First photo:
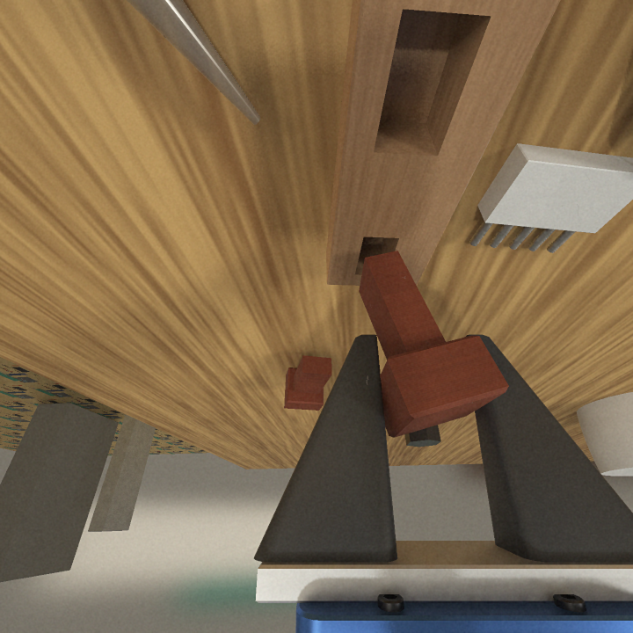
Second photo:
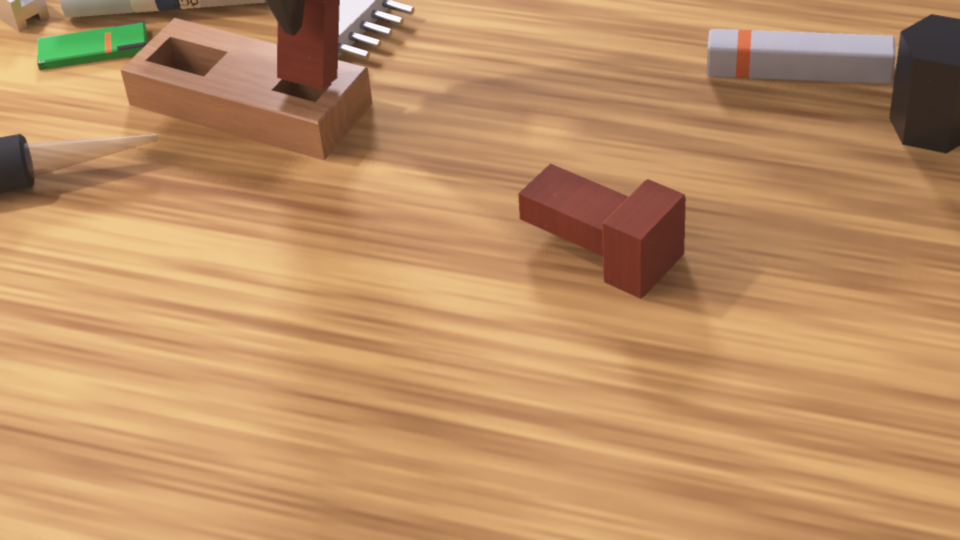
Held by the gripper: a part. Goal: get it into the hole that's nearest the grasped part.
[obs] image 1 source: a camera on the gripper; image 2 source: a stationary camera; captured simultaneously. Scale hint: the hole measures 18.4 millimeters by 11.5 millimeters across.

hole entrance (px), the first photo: (375, 257)
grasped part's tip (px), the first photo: (377, 272)
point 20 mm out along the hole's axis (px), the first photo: (382, 305)
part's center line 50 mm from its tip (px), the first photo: (443, 415)
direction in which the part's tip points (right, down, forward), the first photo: [-0.26, -0.83, 0.49]
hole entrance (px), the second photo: (301, 87)
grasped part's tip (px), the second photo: (307, 78)
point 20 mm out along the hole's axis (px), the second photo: (293, 40)
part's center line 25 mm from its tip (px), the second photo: (308, 11)
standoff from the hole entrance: 0.0042 m
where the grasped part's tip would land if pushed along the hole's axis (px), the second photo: (308, 87)
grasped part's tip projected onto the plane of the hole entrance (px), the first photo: (375, 262)
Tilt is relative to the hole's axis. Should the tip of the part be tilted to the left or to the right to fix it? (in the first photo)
The tip should be tilted to the right.
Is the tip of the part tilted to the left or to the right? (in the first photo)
The tip is tilted to the left.
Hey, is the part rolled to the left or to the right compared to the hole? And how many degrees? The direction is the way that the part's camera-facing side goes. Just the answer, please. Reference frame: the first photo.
left, 3.5 deg
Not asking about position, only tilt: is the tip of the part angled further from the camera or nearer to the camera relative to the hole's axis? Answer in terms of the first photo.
nearer
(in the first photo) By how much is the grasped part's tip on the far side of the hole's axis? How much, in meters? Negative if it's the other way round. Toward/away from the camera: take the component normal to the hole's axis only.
0.0026
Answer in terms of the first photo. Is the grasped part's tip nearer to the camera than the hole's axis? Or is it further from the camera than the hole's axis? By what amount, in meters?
further, 0.0026 m
